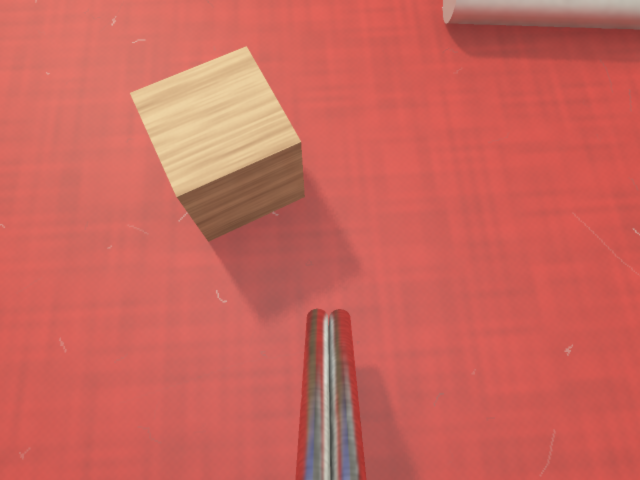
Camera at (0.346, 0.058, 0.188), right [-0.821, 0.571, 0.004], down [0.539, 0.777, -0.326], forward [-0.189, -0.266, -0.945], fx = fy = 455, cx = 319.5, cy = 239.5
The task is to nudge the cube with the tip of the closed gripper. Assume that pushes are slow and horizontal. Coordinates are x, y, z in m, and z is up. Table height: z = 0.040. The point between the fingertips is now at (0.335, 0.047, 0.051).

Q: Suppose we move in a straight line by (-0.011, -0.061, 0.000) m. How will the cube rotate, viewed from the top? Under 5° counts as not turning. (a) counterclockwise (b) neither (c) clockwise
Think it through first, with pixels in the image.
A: The push goes from (327, 342) to (249, 170).
In the image, it goes mostly up.
The center of mass is at (226, 150). Projected to the push's height, it's at (230, 161).
The push's line passes right of the center of mass.
Pushing up, right of the center of mass, turns it counterclockwise.
Answer: a
